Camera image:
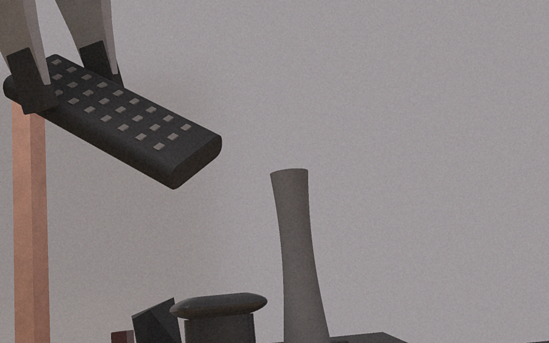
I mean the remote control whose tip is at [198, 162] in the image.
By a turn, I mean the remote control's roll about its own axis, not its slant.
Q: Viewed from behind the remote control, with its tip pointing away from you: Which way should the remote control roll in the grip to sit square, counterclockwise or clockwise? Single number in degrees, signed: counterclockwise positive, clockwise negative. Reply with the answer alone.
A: 18

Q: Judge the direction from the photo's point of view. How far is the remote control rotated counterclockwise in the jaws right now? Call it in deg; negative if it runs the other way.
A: 18
